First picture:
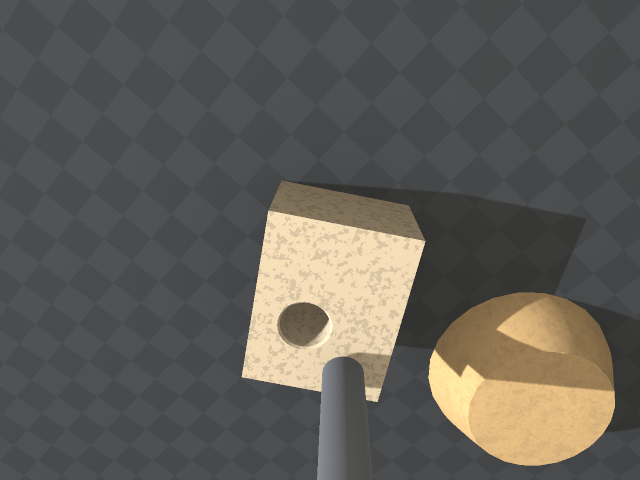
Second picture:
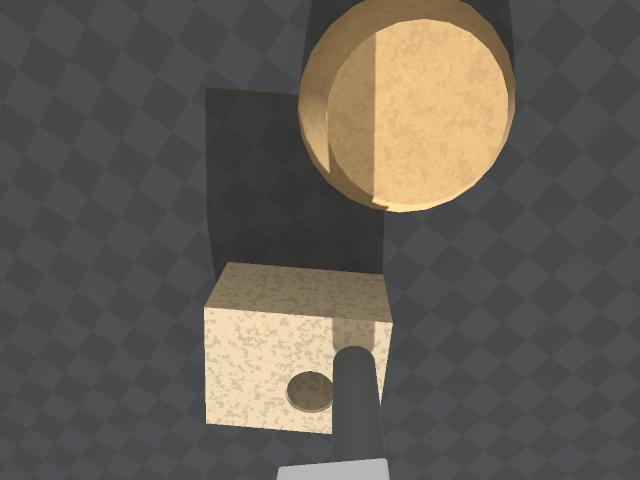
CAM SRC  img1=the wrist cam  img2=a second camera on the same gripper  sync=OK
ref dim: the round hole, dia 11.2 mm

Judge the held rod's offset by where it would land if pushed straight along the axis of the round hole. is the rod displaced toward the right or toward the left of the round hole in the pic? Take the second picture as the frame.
toward the right

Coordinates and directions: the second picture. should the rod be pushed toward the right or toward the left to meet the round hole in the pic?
toward the left

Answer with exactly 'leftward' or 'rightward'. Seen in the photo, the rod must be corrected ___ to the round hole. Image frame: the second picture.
leftward

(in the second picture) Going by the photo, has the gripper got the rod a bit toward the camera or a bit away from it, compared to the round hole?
A bit toward the camera, 9.9 mm.

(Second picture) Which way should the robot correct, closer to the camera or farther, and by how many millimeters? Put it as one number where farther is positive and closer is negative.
+9.9 mm

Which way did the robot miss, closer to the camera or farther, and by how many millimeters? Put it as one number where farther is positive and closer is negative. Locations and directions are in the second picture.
-9.9 mm
